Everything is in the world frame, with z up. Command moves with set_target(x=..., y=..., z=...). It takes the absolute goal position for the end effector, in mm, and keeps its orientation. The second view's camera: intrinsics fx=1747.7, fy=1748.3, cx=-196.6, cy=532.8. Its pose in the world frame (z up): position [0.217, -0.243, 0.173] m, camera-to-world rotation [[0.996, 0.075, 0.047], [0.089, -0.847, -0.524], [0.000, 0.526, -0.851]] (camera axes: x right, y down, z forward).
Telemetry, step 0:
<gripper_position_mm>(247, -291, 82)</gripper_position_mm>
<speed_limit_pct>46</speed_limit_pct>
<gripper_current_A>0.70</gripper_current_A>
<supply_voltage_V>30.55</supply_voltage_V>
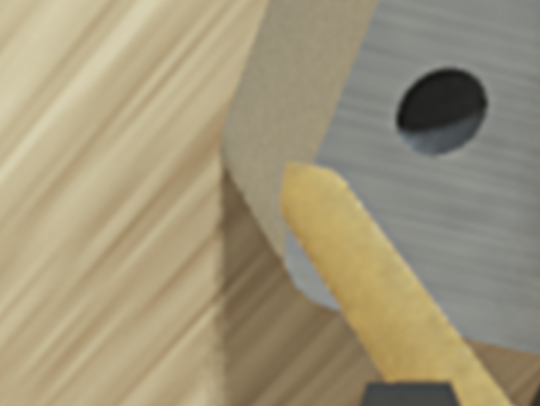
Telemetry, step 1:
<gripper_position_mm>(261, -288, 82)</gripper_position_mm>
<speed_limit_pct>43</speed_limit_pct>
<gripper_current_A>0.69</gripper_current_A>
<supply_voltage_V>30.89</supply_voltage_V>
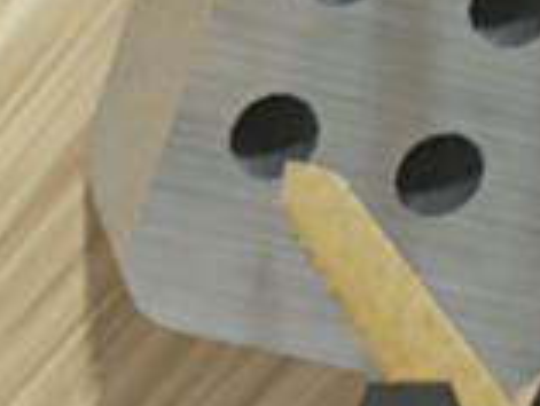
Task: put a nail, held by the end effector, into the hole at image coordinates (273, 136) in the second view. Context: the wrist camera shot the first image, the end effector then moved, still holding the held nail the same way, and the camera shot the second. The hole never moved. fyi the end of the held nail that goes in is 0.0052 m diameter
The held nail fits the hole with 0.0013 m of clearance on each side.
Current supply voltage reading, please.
30.89 V
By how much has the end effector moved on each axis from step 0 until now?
(14, 3, 0)
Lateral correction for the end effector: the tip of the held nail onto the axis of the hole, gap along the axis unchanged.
set_target(x=262, y=-288, z=82)
